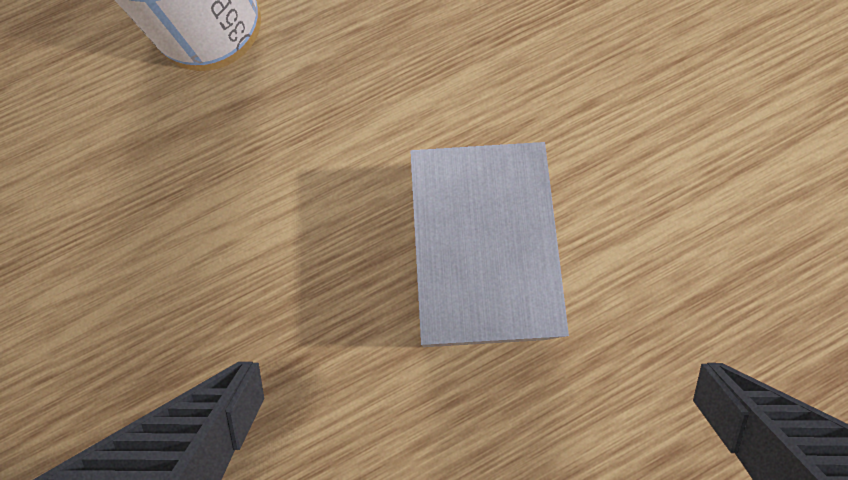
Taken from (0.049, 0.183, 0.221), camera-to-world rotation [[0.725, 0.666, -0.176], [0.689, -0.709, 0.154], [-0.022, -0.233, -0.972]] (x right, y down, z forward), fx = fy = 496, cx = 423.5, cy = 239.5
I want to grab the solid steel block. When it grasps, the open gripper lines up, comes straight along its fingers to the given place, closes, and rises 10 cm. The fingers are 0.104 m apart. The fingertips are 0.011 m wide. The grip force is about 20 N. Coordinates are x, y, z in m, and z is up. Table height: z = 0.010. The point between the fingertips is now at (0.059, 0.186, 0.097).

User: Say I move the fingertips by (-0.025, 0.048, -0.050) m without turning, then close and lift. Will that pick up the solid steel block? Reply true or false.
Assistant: true

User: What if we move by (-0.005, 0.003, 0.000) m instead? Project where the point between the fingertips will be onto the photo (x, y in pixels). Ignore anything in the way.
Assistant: (472, 356)

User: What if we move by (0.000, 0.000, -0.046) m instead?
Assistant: (465, 374)

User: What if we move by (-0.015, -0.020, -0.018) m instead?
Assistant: (381, 394)

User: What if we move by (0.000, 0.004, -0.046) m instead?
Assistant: (473, 366)

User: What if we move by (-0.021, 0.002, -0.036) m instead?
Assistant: (423, 323)

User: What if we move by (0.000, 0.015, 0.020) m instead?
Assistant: (533, 331)

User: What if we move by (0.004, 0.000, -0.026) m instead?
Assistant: (479, 386)
